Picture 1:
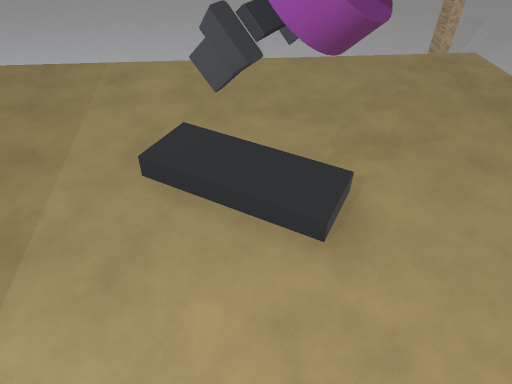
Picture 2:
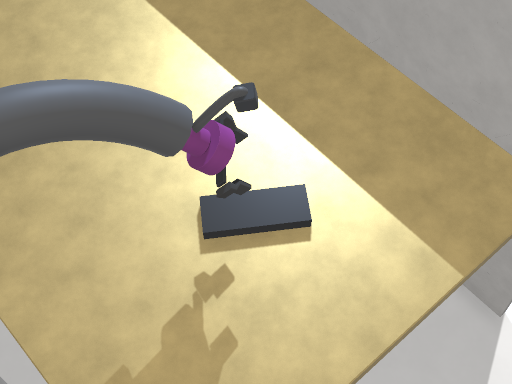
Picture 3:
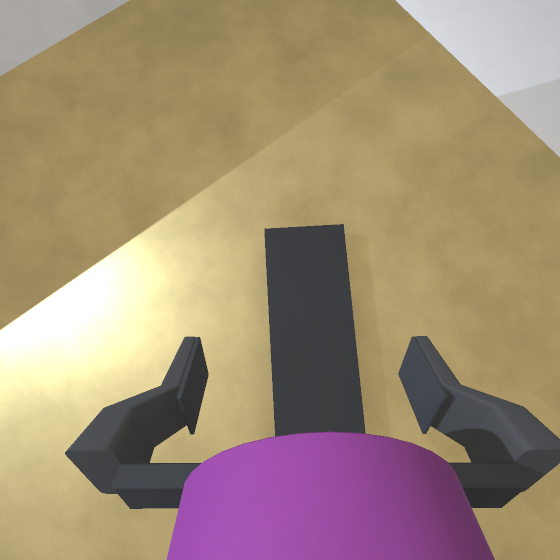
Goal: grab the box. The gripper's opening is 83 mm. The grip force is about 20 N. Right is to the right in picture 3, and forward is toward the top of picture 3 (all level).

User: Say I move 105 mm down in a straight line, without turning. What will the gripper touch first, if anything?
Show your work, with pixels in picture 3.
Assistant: Path of the gripper's tip: [304, 356] to [293, 344]
Height above the table: 122 mm to 17 mm
After 93 mm, a finger hits the box at [355, 355].
Answer: The box
